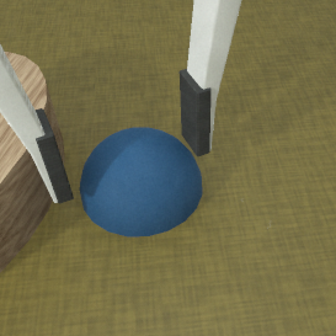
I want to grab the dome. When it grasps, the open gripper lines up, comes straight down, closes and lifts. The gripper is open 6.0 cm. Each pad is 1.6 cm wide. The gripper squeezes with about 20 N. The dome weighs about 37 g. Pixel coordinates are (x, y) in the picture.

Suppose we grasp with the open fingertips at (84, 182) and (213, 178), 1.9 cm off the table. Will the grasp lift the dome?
No.
